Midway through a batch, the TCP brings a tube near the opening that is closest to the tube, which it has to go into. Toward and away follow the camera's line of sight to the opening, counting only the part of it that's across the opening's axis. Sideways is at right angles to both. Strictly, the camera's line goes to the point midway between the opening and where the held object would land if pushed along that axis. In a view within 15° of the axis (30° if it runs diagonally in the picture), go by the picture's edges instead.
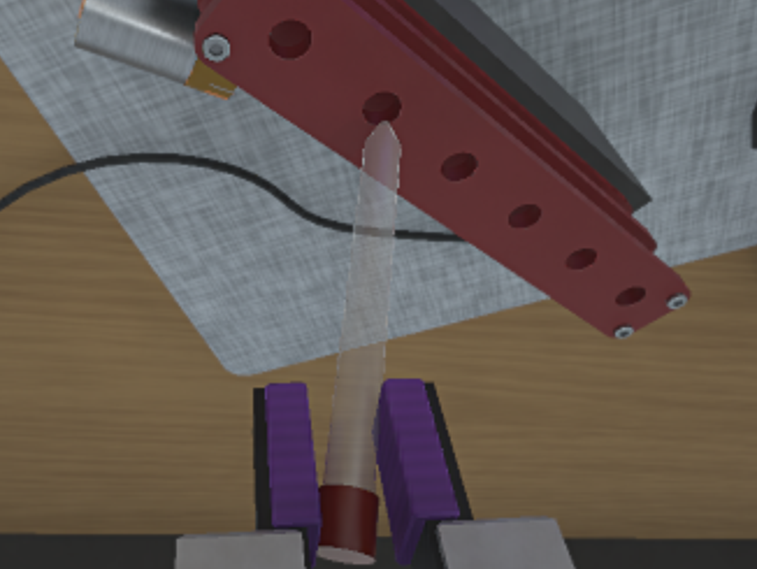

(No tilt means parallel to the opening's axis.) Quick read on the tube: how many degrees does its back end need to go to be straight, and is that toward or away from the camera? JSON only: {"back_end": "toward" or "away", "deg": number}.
{"back_end": "toward", "deg": 5}

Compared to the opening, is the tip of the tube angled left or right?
Right.
